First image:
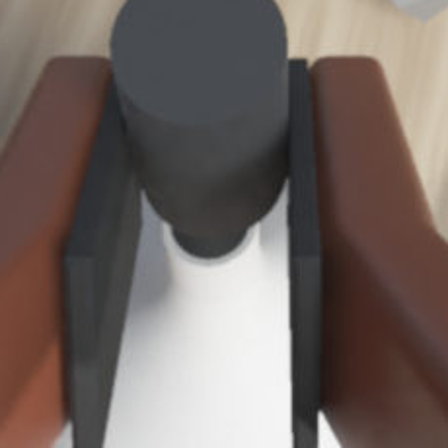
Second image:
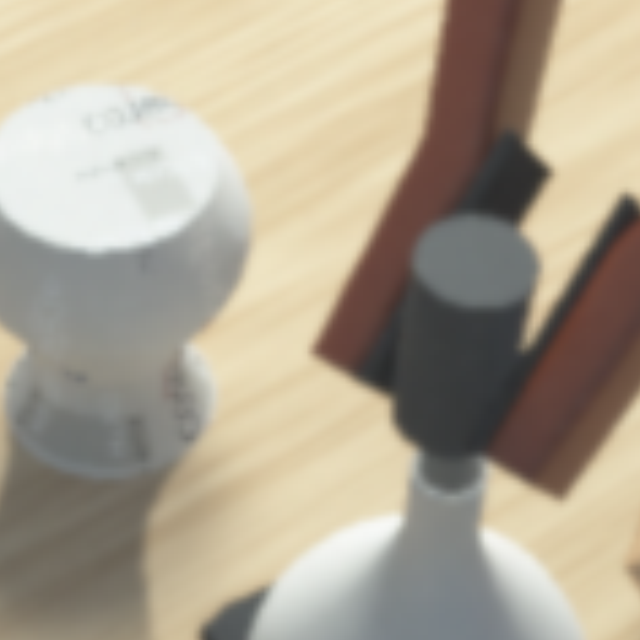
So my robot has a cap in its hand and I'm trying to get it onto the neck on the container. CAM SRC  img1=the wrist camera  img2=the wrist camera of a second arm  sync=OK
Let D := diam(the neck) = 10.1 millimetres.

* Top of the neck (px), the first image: (209, 219)
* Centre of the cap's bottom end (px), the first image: (214, 165)
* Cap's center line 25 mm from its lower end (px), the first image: (199, 50)
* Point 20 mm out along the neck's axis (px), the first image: (201, 136)
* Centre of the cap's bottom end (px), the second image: (447, 416)
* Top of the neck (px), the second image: (449, 468)
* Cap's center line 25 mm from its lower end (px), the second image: (476, 271)
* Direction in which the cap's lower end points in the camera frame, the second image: [-0.04, 0.56, 0.83]
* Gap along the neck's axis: 10.8 mm
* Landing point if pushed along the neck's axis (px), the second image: (439, 471)
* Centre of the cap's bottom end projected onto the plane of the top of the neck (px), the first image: (217, 208)
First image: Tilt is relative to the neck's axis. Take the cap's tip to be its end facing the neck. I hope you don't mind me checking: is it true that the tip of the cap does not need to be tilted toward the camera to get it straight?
No
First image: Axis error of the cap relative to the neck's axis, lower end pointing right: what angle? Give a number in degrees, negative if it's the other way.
1
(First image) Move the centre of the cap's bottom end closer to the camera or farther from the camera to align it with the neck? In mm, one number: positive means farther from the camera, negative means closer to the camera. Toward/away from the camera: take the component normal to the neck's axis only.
-1.1
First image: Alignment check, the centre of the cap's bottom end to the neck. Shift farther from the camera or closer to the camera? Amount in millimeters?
Closer, 1.1 mm
